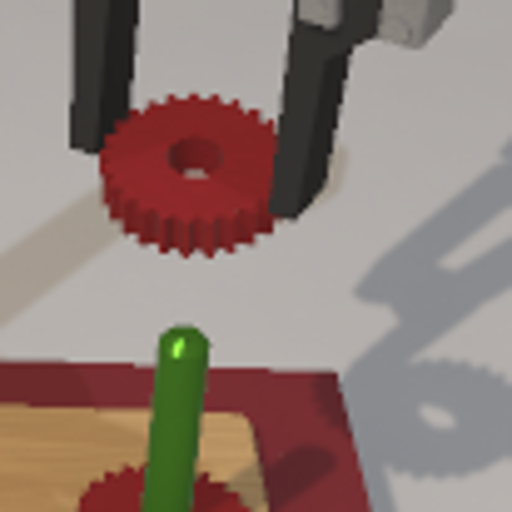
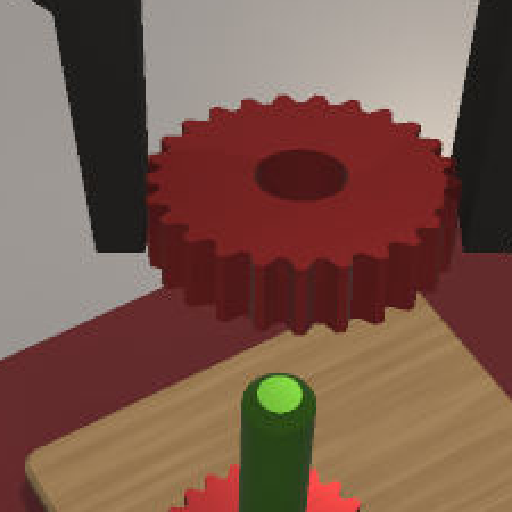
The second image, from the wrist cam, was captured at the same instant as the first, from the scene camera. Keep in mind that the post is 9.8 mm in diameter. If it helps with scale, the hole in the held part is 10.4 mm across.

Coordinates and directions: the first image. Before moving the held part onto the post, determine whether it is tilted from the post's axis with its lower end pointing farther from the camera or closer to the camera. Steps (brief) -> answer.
If it were straight, the held part would be seen about 59° from end-on
It's seen about 46° from end-on
Its tail end leans 59 - 46 = 13° closer to the camera, so its lower end points farther from the camera
So: farther

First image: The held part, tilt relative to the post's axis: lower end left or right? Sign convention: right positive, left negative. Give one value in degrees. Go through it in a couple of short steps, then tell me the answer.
Lower end at [195, 191]
10 mm back along its center line: [195, 151]
If it were straight, that would be at [200, 144]
The difference has a component of 4.1 px left
At about 5.5 px/mm, that's 4.1 / 5.5 = 0.7 mm
Its tail end leans asin(0.7 / 10) = 4° that way, so its lower end points right
So: 4

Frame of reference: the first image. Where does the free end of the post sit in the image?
[185, 333]

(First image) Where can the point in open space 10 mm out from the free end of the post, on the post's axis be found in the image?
[190, 288]

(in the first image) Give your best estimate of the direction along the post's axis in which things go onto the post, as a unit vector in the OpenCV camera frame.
[-0.05, 0.91, 0.40]

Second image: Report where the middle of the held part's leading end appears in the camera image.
[299, 238]

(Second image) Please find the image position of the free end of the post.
[279, 394]

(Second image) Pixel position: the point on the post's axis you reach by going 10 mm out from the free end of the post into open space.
[282, 347]

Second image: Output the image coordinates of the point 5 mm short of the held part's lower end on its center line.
[300, 201]

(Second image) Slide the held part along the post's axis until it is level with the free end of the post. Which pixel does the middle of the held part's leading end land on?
[287, 395]

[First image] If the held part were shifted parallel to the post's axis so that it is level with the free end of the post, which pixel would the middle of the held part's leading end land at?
[180, 331]

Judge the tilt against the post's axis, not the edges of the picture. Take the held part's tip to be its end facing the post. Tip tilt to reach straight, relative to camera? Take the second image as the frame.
14° away from the camera.

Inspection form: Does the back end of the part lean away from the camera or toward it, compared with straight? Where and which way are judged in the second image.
The back end leans 14° away from the camera.
